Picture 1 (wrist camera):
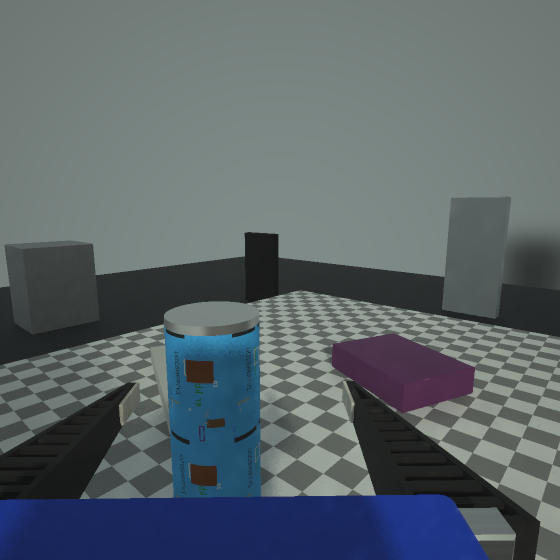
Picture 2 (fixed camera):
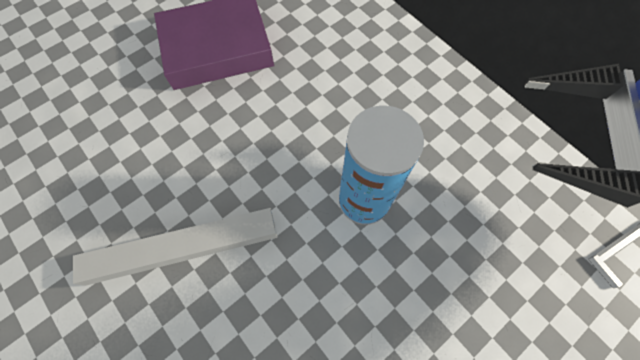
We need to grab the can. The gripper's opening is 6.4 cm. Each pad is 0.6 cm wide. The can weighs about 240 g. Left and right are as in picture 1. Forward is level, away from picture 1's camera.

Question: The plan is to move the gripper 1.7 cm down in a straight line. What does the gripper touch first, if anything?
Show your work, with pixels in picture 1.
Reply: Path of the gripper's tip: (241, 390) to (242, 439)
Height above the table: 13.6 cm to 11.9 cm
Nothing is in the way.
Answer: Nothing
